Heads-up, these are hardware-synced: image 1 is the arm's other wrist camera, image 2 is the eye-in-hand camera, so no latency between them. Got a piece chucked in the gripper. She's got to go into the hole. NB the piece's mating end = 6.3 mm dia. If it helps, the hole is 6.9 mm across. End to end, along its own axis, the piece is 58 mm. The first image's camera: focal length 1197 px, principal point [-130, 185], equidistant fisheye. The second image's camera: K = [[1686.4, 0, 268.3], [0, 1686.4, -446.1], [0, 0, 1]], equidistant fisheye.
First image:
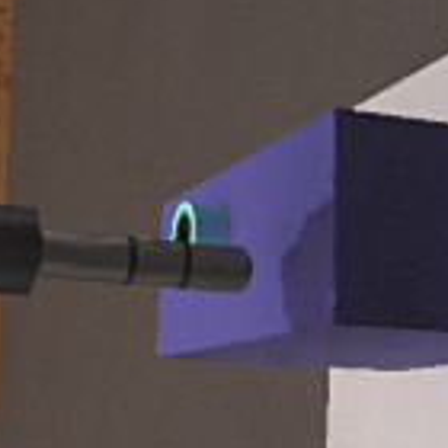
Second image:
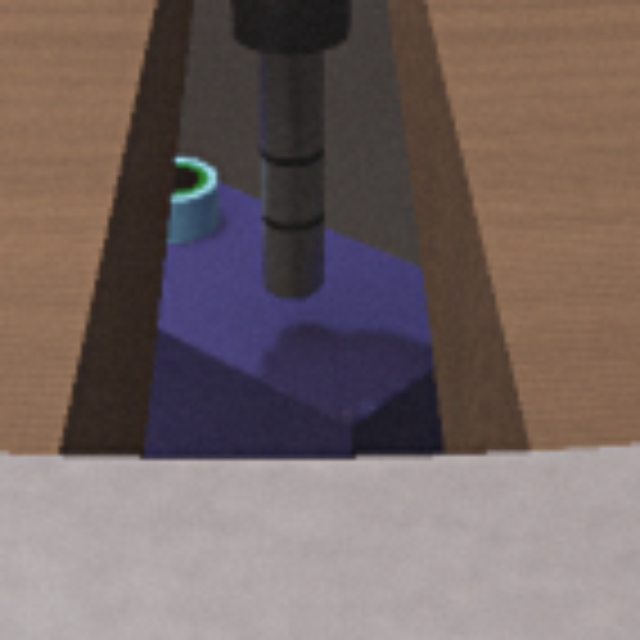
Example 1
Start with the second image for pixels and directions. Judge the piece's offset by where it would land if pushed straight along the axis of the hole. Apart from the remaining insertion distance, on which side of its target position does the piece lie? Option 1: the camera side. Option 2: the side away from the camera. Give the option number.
1

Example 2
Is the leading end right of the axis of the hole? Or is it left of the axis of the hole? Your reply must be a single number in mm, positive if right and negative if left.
12.9

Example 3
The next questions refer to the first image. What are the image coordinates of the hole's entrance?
[182, 235]

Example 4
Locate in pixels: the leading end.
[246, 270]

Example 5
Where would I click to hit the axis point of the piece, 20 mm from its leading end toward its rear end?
[104, 258]

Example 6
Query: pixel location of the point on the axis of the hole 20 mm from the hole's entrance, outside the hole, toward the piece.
[59, 224]

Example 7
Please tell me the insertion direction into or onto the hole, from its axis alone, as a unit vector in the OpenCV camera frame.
[0.99, 0.10, 0.07]

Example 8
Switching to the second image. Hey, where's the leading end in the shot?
[293, 289]

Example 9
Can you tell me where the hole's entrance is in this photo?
[172, 178]

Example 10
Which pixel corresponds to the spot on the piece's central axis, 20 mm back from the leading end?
[291, 121]

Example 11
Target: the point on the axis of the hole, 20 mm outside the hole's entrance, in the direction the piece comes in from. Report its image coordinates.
[166, 25]

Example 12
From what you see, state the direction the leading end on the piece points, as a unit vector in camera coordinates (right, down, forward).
[0.01, 0.99, 0.14]

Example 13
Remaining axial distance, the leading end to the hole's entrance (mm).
0.2 mm

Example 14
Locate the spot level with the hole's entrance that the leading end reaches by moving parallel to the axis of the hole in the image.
[293, 290]

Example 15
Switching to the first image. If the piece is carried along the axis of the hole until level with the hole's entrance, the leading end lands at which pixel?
[247, 270]

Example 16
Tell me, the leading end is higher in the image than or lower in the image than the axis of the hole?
lower
